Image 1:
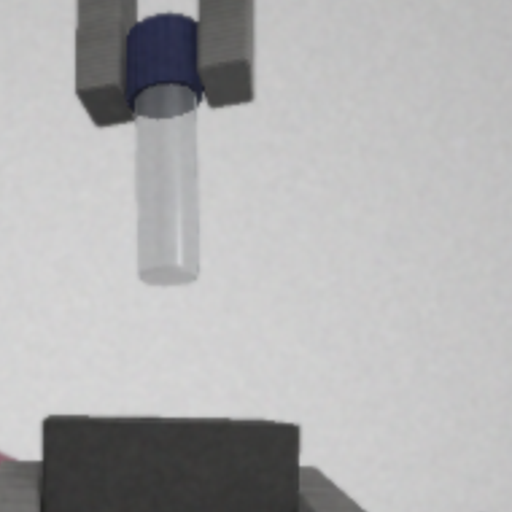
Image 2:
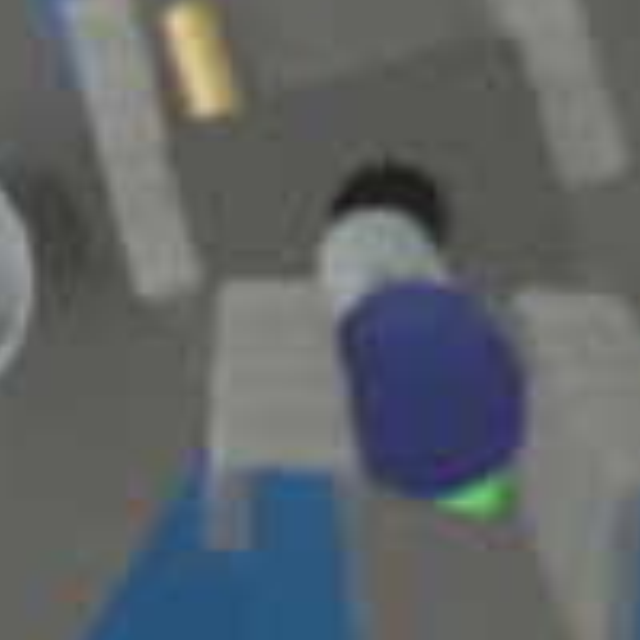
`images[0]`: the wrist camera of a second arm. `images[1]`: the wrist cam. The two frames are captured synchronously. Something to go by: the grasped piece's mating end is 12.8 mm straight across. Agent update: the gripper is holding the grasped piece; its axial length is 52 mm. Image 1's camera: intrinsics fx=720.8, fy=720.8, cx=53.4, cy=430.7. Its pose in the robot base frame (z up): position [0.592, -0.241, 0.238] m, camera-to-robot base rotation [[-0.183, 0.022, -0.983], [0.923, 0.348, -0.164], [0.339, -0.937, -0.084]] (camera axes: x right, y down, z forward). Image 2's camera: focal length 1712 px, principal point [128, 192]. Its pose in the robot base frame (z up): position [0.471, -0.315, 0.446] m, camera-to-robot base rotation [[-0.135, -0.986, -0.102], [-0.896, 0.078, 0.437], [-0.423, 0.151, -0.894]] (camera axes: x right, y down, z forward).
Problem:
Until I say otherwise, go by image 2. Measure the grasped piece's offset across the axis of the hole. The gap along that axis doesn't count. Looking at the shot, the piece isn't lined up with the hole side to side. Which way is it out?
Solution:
Left
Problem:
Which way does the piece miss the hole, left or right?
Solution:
left
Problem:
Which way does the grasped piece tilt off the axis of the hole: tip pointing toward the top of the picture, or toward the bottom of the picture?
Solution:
Up
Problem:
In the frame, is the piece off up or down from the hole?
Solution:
down
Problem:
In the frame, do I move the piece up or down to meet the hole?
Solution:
up
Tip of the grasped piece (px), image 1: [169, 279]
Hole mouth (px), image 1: [151, 418]
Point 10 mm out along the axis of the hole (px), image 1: [152, 370]
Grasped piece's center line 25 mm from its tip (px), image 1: [166, 162]
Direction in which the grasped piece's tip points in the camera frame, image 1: [0.01, 1.00, -0.06]
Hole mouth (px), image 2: [390, 220]
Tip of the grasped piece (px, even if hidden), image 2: [375, 263]
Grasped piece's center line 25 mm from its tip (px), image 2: [398, 322]
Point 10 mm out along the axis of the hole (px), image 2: [393, 229]
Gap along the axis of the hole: 29.1 mm
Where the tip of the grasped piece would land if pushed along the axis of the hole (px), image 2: [369, 233]
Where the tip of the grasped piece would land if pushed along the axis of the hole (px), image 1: [165, 418]
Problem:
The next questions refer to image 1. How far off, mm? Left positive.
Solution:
-3.0 mm
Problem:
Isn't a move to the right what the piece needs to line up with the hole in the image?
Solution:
No
